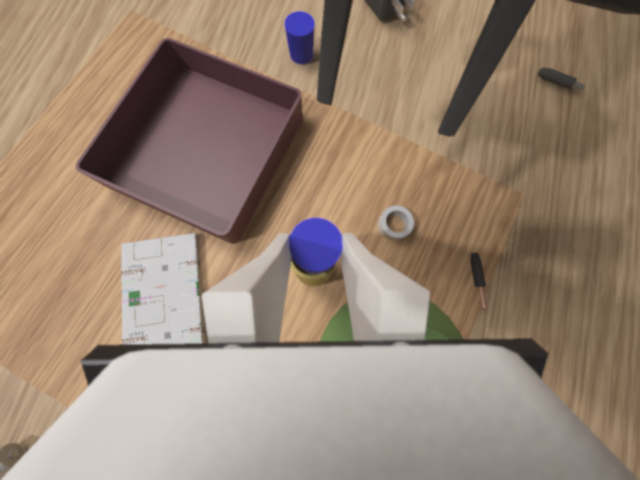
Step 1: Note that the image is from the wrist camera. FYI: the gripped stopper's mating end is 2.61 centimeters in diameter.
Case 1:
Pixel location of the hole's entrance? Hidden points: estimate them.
(312, 253)
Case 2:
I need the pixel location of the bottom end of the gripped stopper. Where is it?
(316, 254)
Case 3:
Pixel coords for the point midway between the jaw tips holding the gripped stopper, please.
(315, 247)
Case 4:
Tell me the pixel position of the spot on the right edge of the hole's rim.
(334, 254)
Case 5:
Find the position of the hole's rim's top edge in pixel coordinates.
(312, 232)
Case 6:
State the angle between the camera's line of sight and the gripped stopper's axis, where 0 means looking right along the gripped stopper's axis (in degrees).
9.5
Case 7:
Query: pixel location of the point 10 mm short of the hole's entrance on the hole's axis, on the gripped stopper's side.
(312, 251)
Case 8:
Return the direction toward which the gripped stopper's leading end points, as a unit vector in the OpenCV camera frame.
[-0.01, 0.21, 0.98]
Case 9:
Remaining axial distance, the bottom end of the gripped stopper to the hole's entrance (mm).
Unclear when looking along the axis: roughly 0 to 3 mm. A look from the side would settle it.
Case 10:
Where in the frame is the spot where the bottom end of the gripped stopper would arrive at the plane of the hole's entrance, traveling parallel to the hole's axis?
(316, 254)
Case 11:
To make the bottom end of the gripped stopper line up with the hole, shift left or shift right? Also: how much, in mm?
2 mm left
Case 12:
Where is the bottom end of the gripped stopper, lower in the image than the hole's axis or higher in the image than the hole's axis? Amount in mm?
0 mm
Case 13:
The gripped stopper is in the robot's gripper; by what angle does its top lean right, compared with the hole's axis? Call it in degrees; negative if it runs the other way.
-0.1
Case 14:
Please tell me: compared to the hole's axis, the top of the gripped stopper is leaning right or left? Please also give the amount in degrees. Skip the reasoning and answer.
0.1° left
